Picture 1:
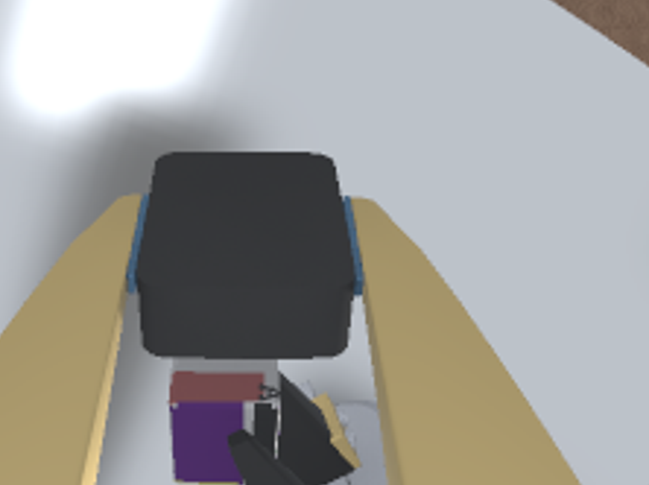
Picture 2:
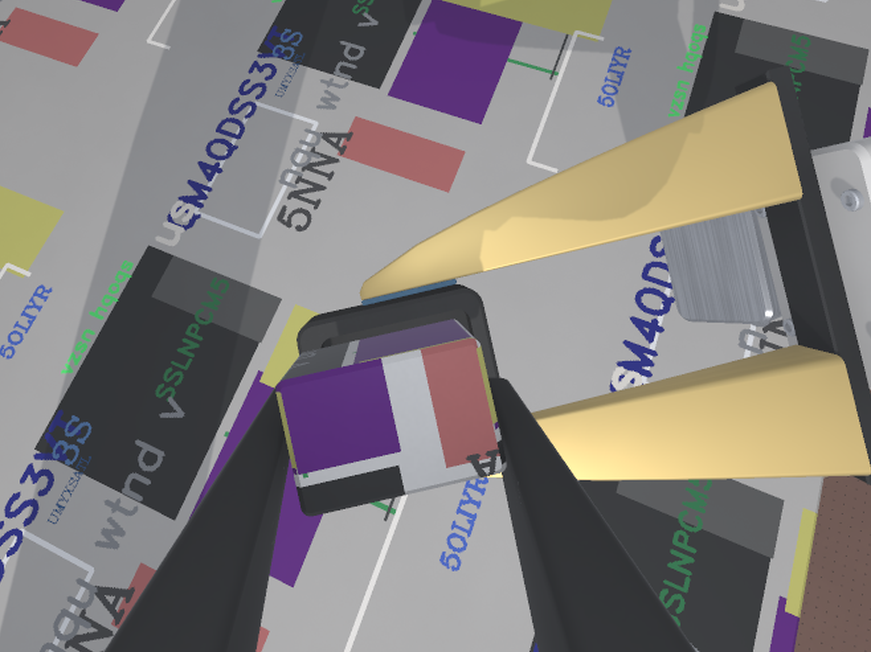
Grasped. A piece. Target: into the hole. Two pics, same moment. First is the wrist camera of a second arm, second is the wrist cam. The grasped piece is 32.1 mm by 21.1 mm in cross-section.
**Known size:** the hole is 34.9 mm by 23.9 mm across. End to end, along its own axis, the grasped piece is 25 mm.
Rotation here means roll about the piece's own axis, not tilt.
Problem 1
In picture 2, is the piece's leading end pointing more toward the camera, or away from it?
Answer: Away
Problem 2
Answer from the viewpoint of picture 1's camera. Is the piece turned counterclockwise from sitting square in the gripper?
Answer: No
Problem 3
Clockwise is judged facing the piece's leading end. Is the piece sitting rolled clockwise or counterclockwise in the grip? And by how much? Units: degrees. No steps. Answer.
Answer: Clockwise, 11.4°
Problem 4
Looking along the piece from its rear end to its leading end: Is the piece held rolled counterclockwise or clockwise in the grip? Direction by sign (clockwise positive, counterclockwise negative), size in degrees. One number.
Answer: -11.4
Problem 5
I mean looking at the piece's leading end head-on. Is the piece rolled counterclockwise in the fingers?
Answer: No
